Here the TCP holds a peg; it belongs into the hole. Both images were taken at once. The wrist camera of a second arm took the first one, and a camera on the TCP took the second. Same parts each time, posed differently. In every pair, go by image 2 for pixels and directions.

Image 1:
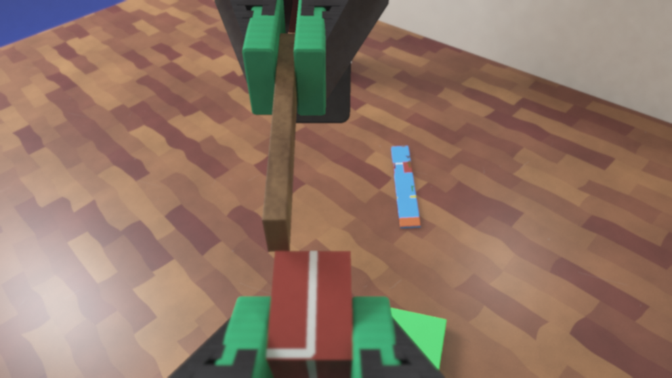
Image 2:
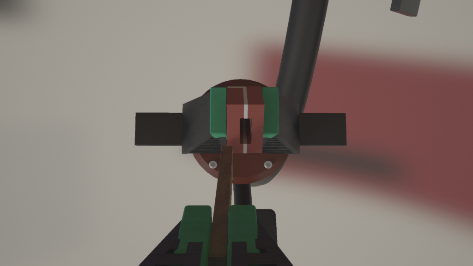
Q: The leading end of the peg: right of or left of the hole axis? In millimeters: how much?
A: left, 7.2 mm
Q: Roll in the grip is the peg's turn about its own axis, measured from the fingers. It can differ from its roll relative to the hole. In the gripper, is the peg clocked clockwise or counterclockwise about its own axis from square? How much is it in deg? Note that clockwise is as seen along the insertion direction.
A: 0 degrees
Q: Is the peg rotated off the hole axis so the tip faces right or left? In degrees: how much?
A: right, 1 degree
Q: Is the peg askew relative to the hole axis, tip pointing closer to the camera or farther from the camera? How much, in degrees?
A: farther, 4 degrees
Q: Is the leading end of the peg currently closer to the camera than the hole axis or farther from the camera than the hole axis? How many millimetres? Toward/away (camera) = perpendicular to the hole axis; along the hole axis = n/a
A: farther, 10.3 mm
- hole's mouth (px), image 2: (245, 131)

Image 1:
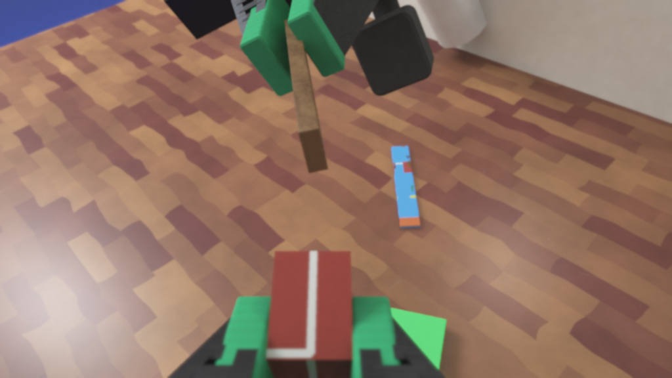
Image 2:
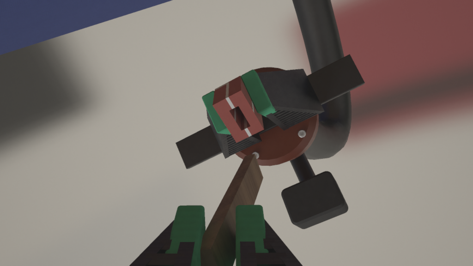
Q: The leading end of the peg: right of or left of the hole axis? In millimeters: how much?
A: right, 4.5 mm
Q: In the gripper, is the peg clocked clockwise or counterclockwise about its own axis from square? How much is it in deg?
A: counterclockwise, 19 degrees
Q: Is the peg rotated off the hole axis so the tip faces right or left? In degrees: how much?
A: right, 13 degrees
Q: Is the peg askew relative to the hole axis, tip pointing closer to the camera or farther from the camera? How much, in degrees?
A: farther, 10 degrees
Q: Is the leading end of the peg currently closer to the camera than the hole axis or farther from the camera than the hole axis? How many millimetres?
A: farther, 11.0 mm
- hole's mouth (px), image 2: (239, 118)

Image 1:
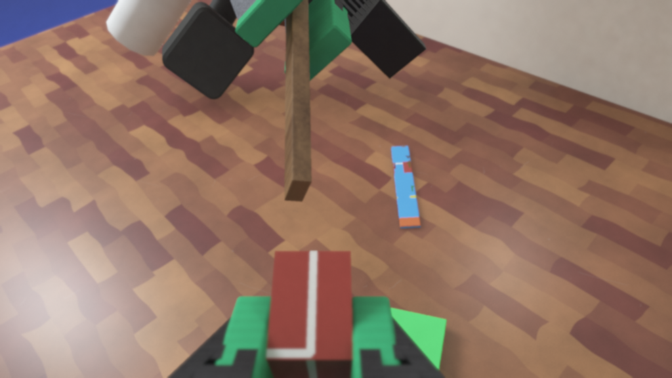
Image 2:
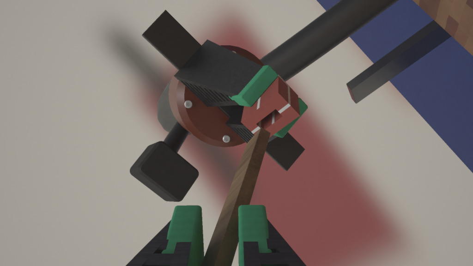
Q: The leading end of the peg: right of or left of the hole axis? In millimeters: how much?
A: left, 3.8 mm
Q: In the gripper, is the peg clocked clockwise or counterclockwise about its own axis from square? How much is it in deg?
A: clockwise, 30 degrees
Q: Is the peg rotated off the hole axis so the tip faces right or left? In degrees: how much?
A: right, 8 degrees
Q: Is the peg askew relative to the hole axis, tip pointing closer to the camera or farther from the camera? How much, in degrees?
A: closer, 5 degrees
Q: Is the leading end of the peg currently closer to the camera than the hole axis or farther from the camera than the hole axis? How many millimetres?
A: closer, 2.7 mm
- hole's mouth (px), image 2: (269, 120)

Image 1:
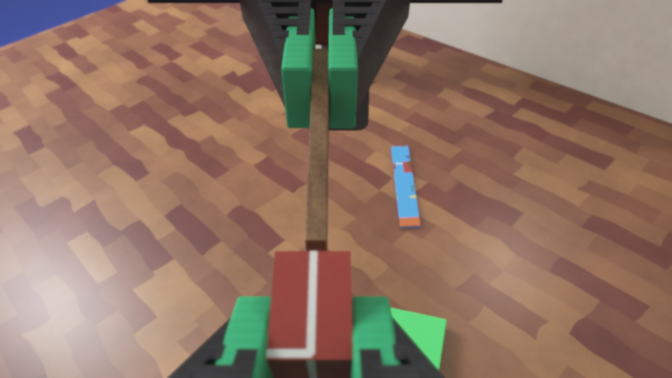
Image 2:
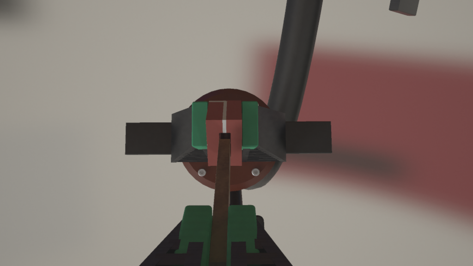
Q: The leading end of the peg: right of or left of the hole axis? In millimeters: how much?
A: 0.0 mm
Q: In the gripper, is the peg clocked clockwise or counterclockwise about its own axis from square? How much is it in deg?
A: 0 degrees
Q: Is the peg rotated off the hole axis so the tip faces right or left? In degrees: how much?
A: 0 degrees
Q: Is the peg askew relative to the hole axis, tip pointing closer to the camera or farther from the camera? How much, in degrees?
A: 0 degrees
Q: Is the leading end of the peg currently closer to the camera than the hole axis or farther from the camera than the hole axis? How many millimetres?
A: 0.0 mm
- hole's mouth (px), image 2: (225, 145)
